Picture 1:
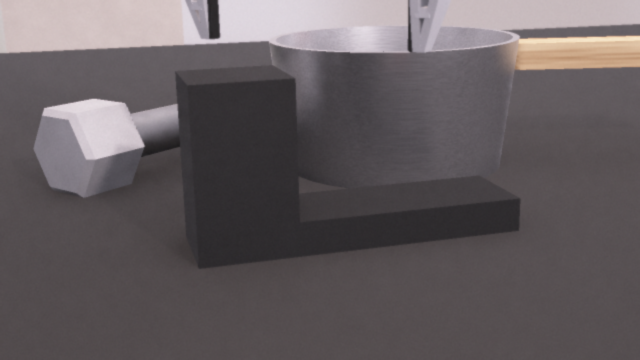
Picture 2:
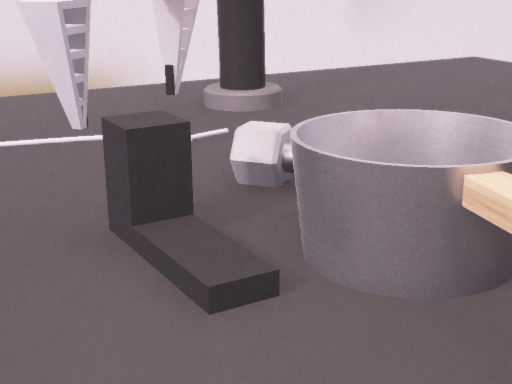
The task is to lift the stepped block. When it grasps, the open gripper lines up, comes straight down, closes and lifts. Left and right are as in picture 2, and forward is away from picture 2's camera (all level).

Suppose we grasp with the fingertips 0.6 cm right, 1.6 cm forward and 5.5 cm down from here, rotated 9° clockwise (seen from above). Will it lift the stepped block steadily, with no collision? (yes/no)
yes
